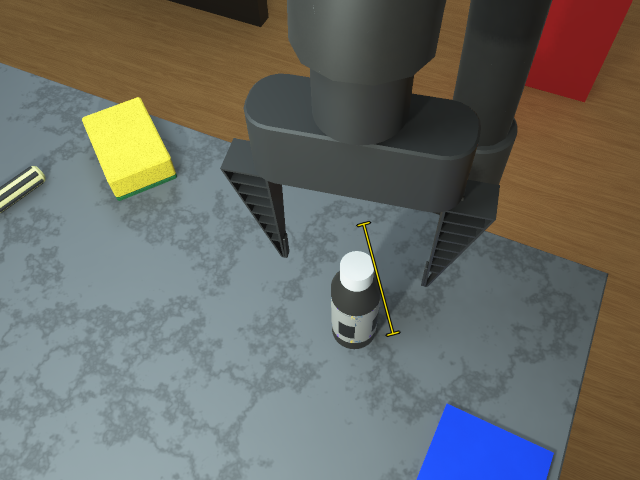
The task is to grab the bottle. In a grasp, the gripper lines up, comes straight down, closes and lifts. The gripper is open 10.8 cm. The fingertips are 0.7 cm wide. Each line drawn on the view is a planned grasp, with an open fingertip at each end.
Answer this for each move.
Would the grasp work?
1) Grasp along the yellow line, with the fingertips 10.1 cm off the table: No.
